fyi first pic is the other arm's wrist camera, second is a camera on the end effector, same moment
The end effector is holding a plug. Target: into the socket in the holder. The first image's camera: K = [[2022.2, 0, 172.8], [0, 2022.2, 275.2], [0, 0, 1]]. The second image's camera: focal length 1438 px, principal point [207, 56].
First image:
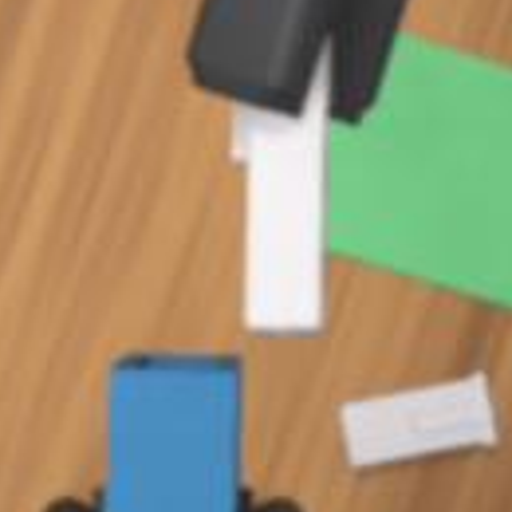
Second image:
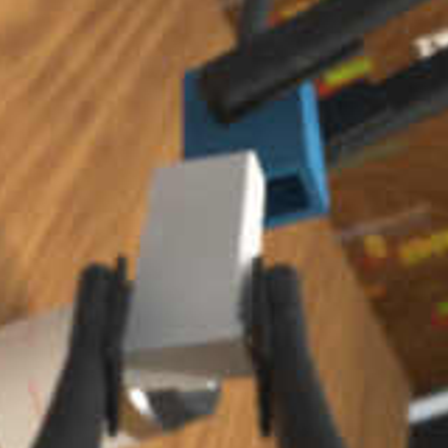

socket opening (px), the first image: [178, 361]
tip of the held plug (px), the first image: [284, 331]
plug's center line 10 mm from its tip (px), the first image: [288, 199]
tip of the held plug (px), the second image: [208, 174]
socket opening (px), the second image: [255, 203]
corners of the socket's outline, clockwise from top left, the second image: [197, 197], [299, 172], [312, 208], [213, 232]
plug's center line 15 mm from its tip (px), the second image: [196, 269]
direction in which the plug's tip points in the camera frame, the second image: [0.09, -0.61, 0.79]
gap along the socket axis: 2 mm
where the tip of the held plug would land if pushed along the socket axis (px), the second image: [208, 162]
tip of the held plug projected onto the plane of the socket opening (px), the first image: [284, 360]
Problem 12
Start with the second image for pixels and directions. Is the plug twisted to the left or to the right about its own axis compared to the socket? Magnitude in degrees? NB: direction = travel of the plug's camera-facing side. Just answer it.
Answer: 2 degrees right
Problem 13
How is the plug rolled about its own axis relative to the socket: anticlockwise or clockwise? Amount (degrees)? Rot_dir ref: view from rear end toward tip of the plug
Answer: 2 degrees clockwise
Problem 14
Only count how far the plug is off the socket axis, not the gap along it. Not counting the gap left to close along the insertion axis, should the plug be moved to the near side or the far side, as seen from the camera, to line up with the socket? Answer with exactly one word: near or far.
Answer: far
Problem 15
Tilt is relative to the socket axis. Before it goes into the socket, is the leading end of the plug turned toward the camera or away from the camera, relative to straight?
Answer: toward
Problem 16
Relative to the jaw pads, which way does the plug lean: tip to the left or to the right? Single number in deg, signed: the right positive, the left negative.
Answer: 5
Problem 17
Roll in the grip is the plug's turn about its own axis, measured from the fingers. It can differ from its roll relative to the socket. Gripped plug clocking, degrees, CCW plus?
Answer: +17°
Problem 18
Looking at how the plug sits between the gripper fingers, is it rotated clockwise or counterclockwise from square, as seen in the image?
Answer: Counterclockwise
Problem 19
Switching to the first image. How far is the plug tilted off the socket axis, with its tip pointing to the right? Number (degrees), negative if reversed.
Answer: 0
